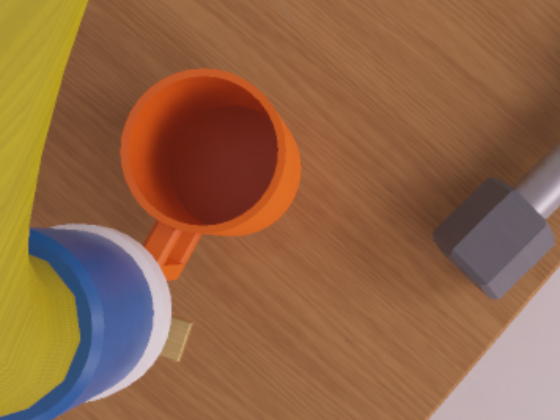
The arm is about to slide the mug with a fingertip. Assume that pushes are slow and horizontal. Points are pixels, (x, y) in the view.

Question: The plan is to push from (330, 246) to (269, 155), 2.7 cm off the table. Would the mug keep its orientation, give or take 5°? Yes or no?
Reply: No
